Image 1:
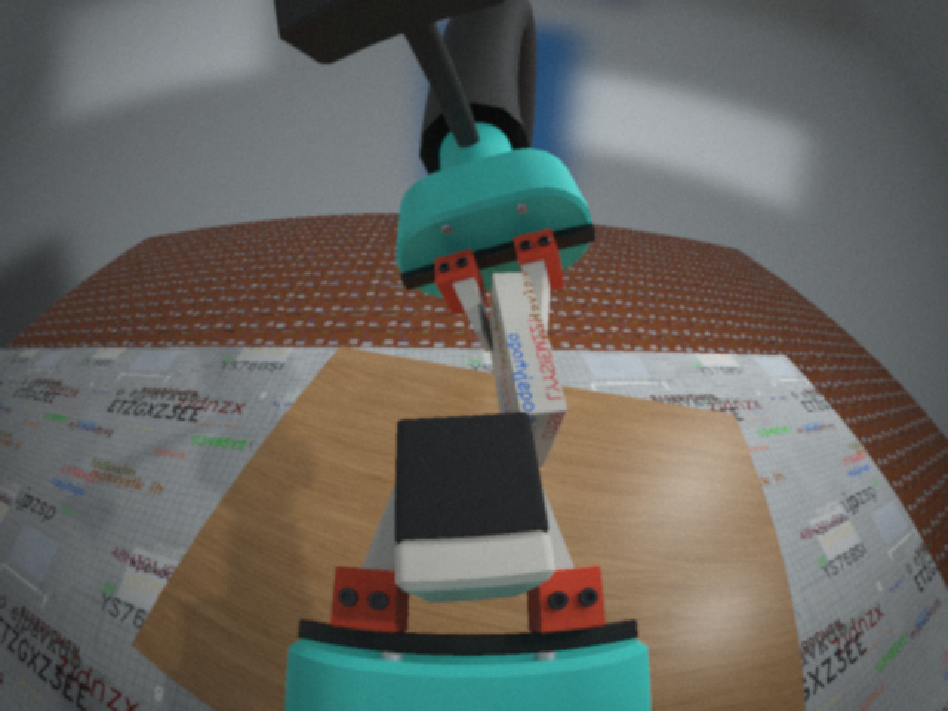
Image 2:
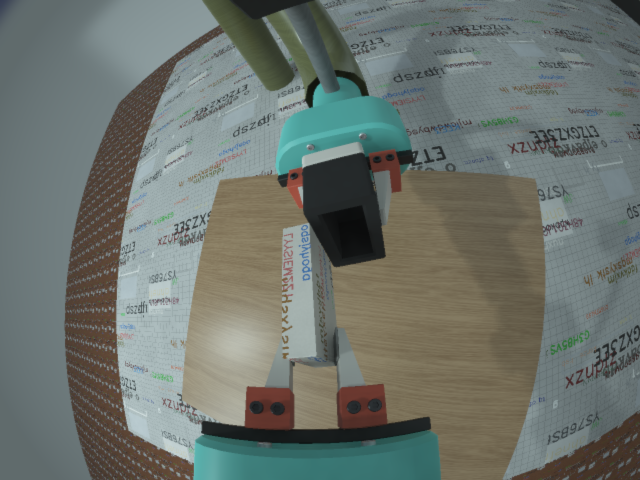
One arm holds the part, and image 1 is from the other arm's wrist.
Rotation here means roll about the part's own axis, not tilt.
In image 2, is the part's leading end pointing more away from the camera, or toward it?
Away
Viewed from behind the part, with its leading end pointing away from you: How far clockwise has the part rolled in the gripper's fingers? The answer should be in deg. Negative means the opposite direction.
-17
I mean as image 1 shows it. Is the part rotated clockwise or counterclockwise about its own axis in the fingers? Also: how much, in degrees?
Clockwise, 17 degrees
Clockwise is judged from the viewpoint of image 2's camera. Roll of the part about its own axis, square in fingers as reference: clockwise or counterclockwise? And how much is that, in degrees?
Counterclockwise, 17 degrees
